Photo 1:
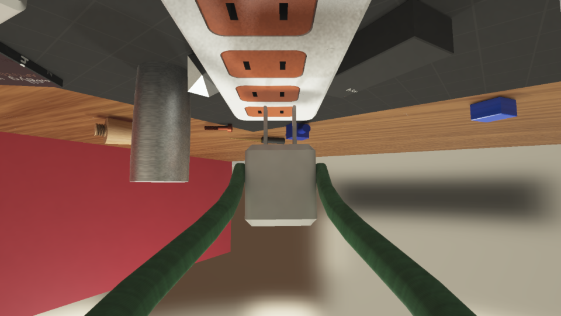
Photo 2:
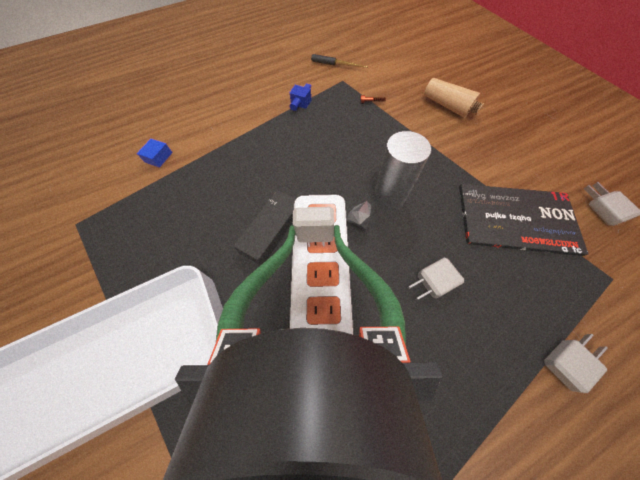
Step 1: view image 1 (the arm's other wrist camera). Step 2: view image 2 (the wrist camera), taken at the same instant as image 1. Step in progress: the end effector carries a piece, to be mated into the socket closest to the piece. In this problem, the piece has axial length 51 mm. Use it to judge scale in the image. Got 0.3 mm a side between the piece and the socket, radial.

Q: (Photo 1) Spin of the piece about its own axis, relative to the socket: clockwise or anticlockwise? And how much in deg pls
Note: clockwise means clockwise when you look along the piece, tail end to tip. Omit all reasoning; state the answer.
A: 0 degrees
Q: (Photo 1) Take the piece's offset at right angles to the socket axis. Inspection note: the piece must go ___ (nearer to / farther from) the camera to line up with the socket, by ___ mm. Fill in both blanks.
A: Farther from, 5 mm
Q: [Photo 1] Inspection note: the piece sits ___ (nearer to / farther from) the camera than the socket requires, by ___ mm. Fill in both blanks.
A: Nearer to, 5 mm
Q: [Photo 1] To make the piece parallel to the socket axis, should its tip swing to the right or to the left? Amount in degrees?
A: right, 1 degree
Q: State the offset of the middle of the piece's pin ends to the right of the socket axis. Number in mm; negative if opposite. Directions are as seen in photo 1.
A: +5
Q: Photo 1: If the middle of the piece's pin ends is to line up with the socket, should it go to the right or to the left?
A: left
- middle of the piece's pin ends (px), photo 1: (279, 107)
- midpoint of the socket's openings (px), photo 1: (268, 94)
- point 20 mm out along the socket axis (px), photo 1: (268, 136)
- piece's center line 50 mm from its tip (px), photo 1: (281, 221)
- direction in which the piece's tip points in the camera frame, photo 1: [-0.01, -0.99, 0.11]
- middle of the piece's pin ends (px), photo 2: (316, 243)
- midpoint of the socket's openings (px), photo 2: (322, 241)
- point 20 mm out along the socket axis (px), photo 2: (322, 232)
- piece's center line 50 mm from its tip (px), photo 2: (313, 215)
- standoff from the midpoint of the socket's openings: 8 mm
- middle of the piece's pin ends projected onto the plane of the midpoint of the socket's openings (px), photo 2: (316, 246)
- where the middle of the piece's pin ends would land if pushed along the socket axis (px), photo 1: (279, 90)
